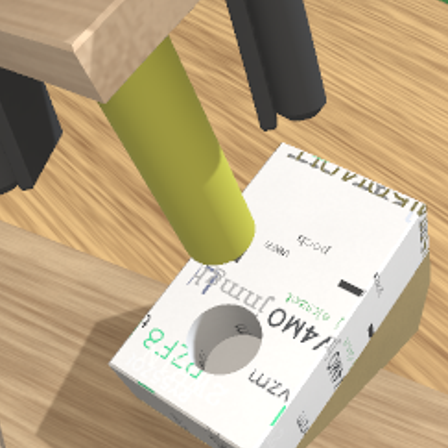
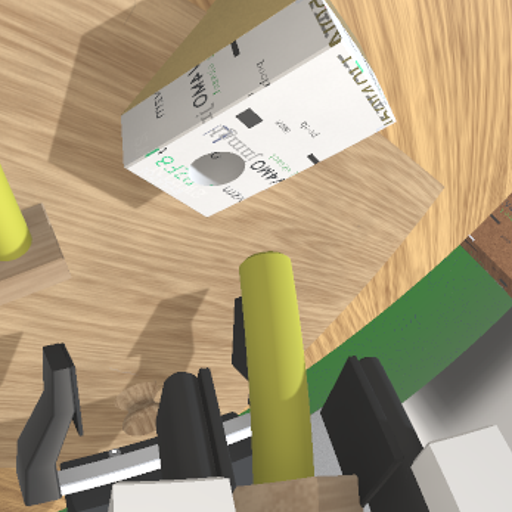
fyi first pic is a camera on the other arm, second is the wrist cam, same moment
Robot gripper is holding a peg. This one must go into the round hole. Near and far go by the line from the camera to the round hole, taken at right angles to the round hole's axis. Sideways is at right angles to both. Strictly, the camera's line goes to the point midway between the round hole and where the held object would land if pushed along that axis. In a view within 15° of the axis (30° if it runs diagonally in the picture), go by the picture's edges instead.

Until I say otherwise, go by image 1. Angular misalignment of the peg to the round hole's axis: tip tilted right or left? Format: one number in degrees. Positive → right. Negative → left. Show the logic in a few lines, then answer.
Tip at (221, 237)
30 mm back along its center line: (154, 110)
If it were straight, that would be at (163, 112)
The difference has a component of 7.6 px left
At about 7.72 px/mm, that's 7.6 / 7.72 = 1.0 mm
Its rear end leans asin(1.0 / 30) = 2° that way, so its tip points right
Answer: +2

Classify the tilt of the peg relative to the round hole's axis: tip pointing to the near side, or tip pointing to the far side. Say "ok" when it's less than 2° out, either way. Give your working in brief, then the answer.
If it were straight, the peg would be seen about 36° from end-on
It's seen about 39° from end-on
Its rear end leans 39 - 36 = 3° to the far side, so its tip points to the near side
Answer: Near side

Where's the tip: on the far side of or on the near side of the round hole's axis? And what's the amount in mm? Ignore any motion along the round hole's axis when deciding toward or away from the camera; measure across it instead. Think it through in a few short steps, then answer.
Image 1: tip at (221, 237), round hole at (223, 338)
Image 2: tip at (264, 261), round hole at (216, 169)
Let g be the gap along the axis, d the offset away from image 1's camera, and s the offset to the right in image 1
s ≈ 7.3 mm
In image 1 it looks 14.1 mm out along the axis: 0.5 g + 0.86 d - 0.04 s = 14.1
In image 2 it looks 21.6 mm out along the axis: 0.82 g - 0.57 d + 0.01 s = 21.6
Solving: g = 27.0 mm, d = 1.0 mm
Answer: Far side, 1.0 mm
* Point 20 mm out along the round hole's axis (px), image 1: (194, 285)
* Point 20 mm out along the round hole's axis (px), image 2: (228, 241)
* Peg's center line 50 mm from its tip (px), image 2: (284, 496)
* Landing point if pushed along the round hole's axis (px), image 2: (245, 162)
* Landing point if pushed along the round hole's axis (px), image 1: (256, 316)

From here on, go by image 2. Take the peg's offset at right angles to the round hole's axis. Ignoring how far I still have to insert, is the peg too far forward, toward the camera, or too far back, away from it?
It's too far forward.

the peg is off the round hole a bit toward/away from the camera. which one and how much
toward, 0.7 mm
